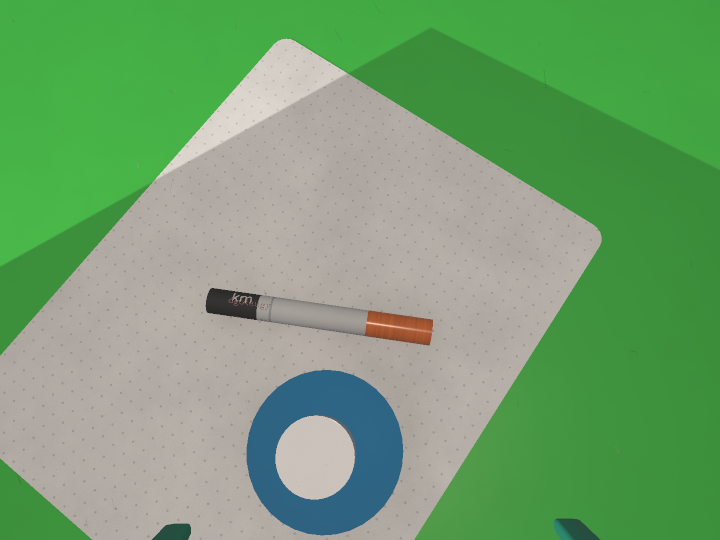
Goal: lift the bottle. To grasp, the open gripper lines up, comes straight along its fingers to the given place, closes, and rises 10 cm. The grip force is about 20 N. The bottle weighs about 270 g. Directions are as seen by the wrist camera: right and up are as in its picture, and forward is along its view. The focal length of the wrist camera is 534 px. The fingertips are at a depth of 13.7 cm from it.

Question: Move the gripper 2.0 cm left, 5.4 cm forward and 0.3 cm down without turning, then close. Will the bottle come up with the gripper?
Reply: Yes
